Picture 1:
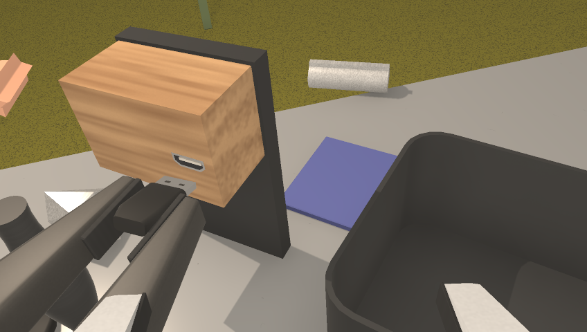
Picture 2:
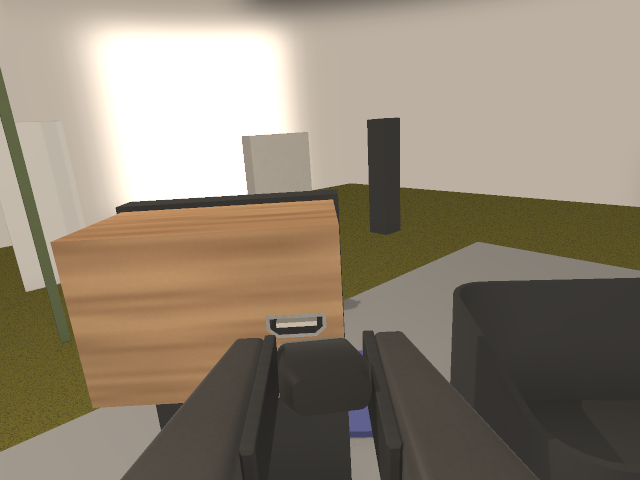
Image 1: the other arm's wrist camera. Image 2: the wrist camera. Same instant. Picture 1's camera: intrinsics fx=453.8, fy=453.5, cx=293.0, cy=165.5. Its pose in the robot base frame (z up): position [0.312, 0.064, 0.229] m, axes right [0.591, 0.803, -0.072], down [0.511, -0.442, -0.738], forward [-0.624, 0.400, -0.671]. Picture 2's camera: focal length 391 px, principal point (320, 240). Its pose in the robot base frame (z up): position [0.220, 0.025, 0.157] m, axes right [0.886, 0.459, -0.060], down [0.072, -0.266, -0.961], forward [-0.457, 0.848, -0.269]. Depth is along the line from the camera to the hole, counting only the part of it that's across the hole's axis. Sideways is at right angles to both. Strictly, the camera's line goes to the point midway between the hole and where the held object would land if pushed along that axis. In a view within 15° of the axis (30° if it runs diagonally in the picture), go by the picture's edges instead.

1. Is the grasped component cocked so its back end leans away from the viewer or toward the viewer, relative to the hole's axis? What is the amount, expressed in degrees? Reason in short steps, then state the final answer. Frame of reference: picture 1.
If it were straight, the grasped component would be seen about 60° from end-on
It's seen about 41° from end-on
Its back end leans 60 - 41 = 19° toward the viewer, so its tip points away from the viewer
=> toward, 19 degrees
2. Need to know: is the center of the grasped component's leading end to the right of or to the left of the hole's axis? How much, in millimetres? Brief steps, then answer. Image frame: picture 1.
Tip at (180, 183), hole at (188, 162)
Gap along the axis ≈ 11.2 mm
Pushed straight in, it lands at (196, 166)
Its miss has a component of 8.0 px to the right
Scale that way ≈ 2.44 px/mm
Offset = 8.0 / 2.44 = 3.3 mm
=> right, 3.3 mm
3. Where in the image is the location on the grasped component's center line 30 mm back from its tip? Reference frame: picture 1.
(134, 221)
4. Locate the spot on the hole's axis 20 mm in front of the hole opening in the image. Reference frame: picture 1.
(158, 195)
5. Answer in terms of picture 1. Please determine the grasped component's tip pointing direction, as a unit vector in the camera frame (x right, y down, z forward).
[0.31, -0.40, 0.86]
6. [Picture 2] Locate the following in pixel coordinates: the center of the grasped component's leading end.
(310, 348)
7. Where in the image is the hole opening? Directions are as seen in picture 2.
(296, 325)
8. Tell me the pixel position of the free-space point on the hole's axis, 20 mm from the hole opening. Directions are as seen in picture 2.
(291, 369)
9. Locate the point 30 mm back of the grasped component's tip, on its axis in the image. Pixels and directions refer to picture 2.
(328, 388)
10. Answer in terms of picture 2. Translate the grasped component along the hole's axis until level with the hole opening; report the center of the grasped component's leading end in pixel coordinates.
(311, 326)
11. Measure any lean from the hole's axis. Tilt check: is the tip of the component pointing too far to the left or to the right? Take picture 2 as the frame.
left
